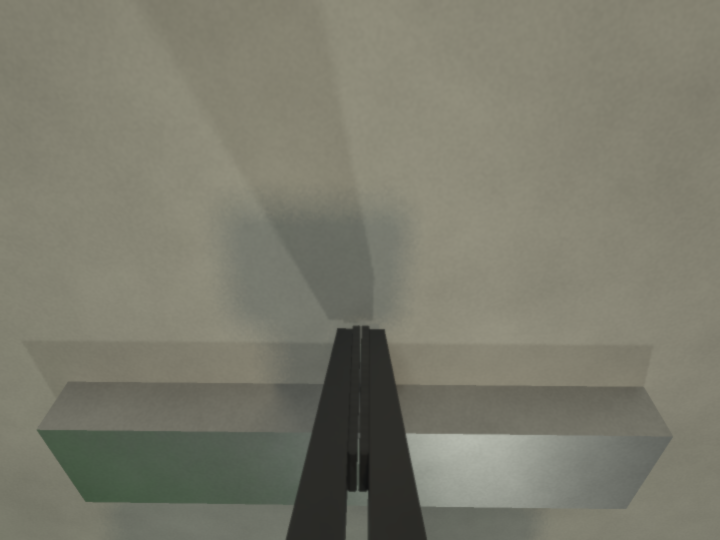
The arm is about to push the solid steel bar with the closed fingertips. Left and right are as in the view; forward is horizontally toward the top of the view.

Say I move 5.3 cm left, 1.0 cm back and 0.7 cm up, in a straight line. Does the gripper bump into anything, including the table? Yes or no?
No
